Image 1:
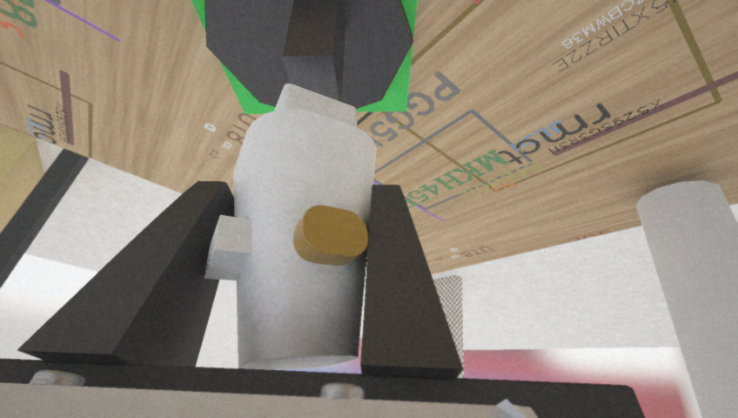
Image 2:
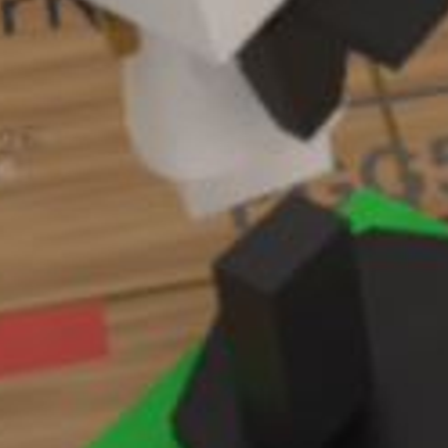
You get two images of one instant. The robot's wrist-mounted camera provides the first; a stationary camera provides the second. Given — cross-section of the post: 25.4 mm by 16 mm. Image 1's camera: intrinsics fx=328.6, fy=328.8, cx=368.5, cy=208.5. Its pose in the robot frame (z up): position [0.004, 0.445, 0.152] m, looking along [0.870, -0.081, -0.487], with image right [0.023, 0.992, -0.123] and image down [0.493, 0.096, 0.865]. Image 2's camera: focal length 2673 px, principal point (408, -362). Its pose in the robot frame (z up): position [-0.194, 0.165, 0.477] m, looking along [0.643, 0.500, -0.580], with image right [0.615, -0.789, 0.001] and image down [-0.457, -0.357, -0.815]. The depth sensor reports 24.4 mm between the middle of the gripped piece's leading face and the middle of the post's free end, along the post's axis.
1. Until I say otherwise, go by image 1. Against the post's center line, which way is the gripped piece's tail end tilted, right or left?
Right
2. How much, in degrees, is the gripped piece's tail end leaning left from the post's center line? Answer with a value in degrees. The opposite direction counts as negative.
-4.0
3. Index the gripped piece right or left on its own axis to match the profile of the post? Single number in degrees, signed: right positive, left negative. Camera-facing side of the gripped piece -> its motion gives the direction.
-30.4
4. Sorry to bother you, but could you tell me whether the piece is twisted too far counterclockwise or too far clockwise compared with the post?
Clockwise
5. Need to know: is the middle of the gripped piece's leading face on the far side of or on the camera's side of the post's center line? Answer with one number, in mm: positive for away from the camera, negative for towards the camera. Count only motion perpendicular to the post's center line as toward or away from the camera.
-5.1
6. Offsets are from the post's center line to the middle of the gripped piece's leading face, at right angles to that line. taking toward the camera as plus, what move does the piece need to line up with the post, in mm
-5.1 mm
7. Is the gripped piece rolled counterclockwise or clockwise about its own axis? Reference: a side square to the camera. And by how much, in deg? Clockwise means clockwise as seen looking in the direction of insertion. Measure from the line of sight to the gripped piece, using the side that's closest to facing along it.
Clockwise, 18.2°
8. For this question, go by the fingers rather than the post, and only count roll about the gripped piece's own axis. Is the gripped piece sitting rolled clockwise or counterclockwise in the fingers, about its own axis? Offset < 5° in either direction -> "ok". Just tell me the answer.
Clockwise
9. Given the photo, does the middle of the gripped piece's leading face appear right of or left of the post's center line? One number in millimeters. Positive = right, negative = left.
-1.5
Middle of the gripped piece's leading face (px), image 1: (304, 130)
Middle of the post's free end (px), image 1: (314, 88)
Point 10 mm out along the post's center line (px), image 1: (311, 109)
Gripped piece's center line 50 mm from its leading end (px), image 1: (299, 298)
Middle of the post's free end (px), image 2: (281, 240)
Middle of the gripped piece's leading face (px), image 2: (249, 166)
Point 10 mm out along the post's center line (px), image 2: (275, 204)
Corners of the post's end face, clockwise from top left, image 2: (210, 263), (291, 189), (350, 218), (270, 294)
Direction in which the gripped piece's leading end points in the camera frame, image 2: [0.15, 0.87, 0.47]
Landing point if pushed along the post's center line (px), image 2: (264, 256)
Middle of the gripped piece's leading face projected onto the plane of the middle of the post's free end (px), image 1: (311, 75)
